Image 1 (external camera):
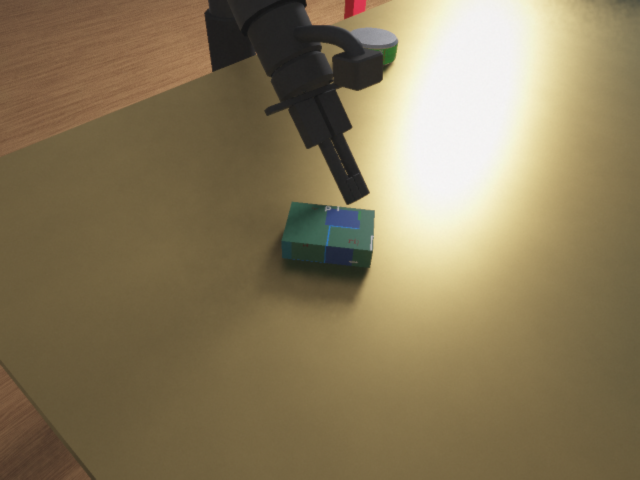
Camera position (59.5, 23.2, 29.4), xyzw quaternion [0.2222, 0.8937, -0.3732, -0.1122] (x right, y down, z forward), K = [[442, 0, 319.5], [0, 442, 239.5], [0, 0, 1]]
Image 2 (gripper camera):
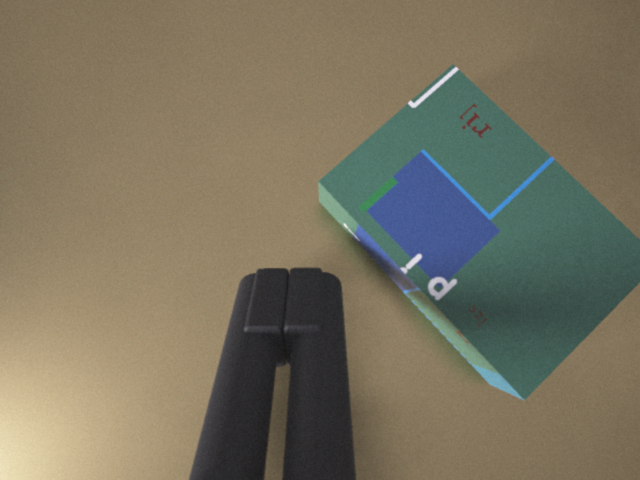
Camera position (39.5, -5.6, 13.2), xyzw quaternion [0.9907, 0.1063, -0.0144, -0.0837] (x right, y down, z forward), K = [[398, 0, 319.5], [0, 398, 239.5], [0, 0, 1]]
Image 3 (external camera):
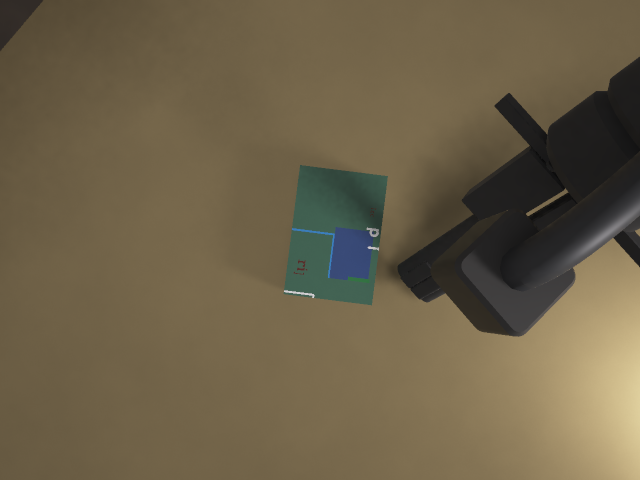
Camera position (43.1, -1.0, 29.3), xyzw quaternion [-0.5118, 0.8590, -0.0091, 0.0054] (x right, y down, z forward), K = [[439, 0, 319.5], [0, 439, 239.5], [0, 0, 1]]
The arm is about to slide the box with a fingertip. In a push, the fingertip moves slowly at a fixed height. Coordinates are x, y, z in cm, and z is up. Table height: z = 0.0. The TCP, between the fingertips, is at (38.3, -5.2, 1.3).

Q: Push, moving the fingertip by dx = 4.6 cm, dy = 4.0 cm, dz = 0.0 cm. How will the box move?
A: It slides, and turns clockwise by about 20° (seen from above).
